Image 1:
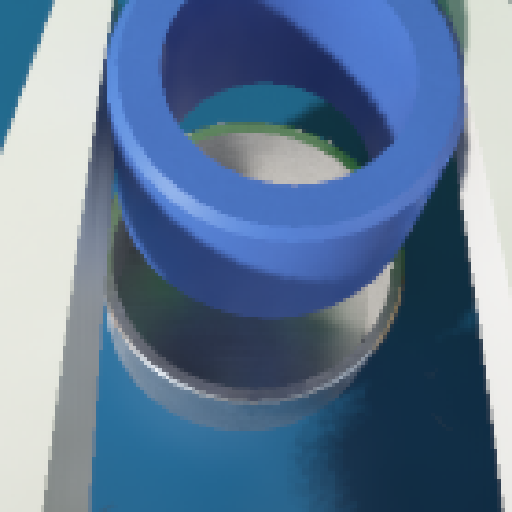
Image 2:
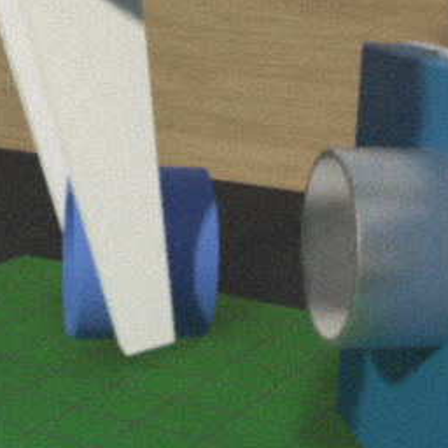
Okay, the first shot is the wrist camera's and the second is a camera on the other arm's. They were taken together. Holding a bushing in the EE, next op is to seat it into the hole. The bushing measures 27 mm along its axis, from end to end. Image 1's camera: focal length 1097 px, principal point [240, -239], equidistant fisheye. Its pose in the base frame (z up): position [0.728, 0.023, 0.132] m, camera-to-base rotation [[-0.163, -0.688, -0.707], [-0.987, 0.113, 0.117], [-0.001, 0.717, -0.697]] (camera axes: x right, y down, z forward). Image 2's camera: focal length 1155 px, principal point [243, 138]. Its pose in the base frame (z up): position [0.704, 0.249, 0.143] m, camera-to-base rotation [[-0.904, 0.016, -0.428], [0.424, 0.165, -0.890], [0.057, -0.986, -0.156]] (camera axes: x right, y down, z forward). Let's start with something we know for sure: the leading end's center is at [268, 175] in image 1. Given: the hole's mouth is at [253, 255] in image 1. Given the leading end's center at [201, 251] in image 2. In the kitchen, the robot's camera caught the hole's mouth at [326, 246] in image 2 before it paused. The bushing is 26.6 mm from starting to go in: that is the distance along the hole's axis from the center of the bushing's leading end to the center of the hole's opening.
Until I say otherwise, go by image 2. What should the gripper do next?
It's lined up and straight, so push it straight in.
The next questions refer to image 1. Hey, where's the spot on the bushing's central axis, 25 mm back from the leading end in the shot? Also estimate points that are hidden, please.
[288, 75]
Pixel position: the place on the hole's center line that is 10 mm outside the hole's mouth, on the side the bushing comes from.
[258, 231]
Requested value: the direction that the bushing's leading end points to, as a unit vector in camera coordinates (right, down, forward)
[-0.06, 0.70, 0.72]
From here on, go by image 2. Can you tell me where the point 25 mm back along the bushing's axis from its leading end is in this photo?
[77, 251]
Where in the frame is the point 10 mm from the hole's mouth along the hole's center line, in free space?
[280, 246]
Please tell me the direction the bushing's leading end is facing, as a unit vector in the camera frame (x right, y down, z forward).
[0.97, 0.02, 0.22]
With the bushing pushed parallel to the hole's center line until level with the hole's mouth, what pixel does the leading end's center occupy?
[326, 251]
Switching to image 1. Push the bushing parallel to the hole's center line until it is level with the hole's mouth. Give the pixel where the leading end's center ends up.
[252, 249]
